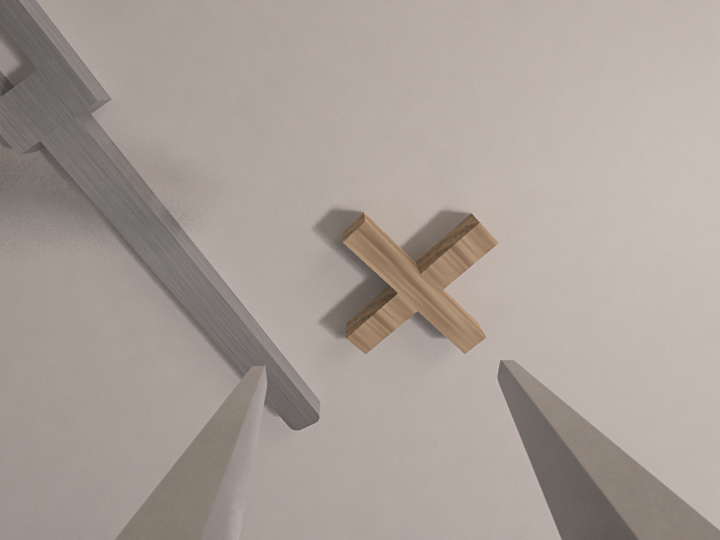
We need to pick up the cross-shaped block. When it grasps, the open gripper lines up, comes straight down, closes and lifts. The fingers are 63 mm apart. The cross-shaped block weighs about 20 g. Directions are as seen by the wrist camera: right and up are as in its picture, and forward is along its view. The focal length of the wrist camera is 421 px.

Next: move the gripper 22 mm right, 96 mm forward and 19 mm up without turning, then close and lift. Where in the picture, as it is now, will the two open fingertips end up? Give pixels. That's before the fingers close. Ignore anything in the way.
(352, 287) and (478, 285)

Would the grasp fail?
No.

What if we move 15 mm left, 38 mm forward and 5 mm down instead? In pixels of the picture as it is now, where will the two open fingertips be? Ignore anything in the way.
(248, 362) and (423, 358)

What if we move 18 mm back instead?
(248, 393) and (523, 386)

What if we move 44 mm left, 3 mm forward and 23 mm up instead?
(109, 288) and (339, 284)

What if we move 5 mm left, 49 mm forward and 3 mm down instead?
(281, 350) and (443, 346)

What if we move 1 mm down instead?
(266, 379) and (498, 373)

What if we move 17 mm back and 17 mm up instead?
(249, 320) and (522, 314)

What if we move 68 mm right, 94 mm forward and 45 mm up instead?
(447, 234) and (573, 233)

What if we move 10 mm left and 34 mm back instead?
(175, 419) and (506, 409)
